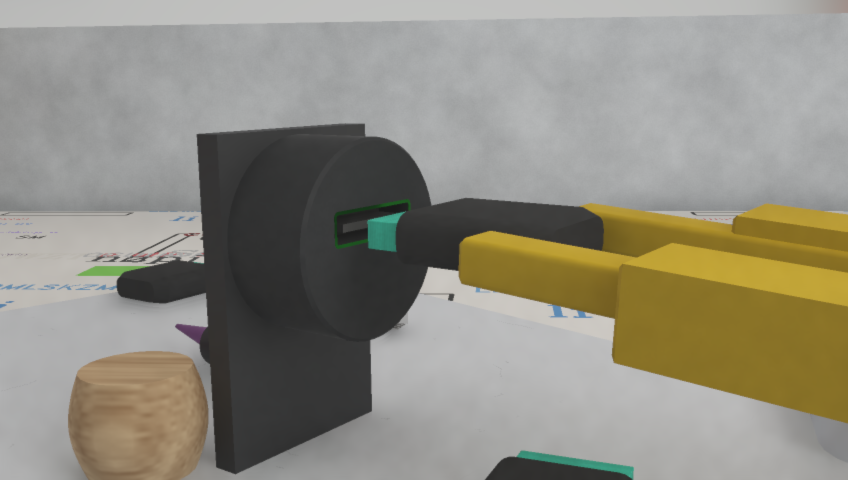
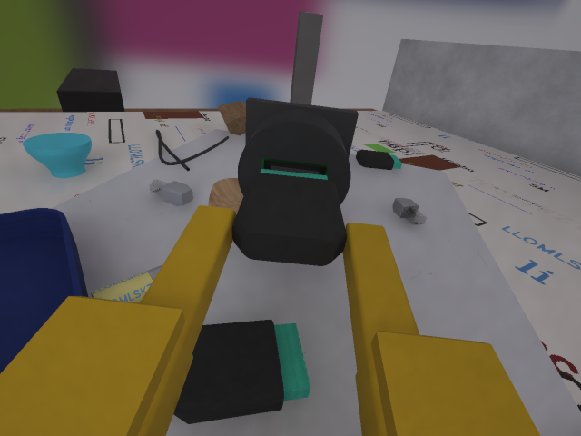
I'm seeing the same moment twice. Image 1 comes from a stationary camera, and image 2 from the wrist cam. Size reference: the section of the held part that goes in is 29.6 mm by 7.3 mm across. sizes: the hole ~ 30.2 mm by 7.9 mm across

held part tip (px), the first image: (402, 225)
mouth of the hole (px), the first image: (374, 222)
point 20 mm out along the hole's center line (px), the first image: (434, 229)
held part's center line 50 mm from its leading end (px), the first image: (574, 243)
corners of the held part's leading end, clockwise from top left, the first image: (366, 220), (434, 204), (434, 230), (367, 248)
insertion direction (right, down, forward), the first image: [-0.81, -0.10, 0.58]
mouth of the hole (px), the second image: (294, 171)
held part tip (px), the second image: (293, 179)
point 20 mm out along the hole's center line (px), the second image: (292, 189)
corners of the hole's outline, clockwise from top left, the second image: (264, 159), (326, 167), (324, 182), (263, 175)
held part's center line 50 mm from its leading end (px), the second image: (288, 247)
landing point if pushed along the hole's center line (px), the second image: (294, 171)
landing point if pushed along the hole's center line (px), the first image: (374, 222)
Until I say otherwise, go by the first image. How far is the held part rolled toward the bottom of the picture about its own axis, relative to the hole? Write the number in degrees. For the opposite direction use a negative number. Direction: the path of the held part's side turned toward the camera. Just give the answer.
0.6
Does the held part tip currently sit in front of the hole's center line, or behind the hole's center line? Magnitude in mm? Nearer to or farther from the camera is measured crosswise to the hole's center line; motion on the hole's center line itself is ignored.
in front, 0.1 mm
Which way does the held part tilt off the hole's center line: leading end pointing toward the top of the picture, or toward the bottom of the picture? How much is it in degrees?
down, 0.2°
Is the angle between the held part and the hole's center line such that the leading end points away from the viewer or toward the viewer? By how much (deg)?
toward, 1.3°
